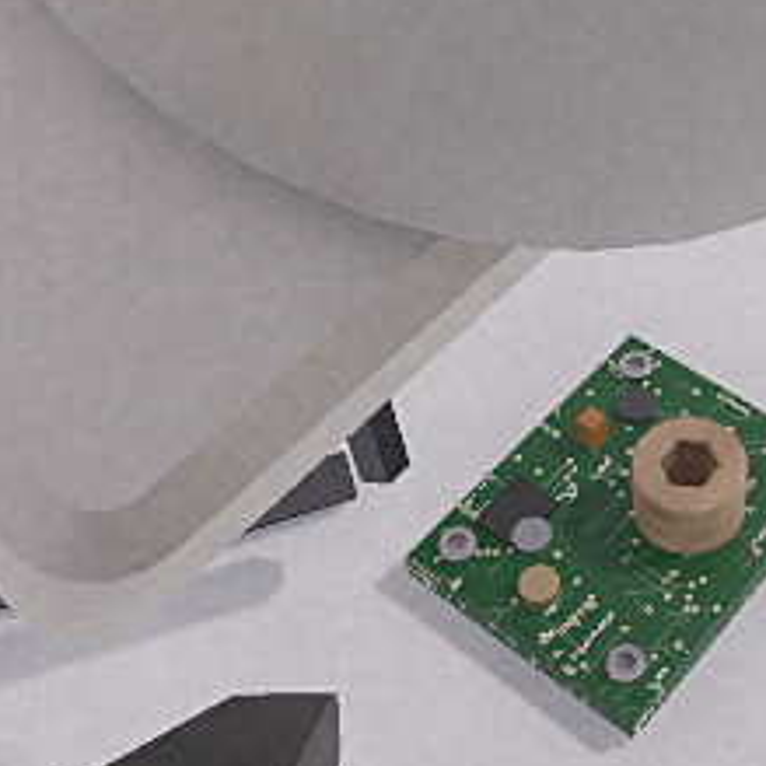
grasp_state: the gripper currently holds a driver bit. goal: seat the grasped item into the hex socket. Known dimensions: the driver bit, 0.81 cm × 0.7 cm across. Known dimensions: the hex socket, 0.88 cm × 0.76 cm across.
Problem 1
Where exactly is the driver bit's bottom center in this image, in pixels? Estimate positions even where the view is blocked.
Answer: (383, 463)
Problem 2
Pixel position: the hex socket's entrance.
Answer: (688, 461)
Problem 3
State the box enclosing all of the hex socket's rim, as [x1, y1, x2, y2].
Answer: [659, 439, 718, 485]
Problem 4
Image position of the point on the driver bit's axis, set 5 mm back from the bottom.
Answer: (376, 443)
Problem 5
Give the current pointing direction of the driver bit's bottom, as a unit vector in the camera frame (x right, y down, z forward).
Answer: [0.02, 0.67, 0.74]
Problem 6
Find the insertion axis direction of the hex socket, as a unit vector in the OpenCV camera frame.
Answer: [0.01, 0.71, 0.70]
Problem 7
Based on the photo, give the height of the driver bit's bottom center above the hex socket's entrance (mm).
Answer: 3.4
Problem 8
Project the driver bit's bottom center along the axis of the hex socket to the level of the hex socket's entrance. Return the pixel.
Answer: (386, 477)
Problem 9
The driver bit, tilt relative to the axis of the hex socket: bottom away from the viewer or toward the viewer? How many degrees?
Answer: 3° away
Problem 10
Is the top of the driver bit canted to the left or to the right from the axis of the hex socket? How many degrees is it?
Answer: 2° left
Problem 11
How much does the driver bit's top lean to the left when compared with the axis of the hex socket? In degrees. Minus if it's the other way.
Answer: 2
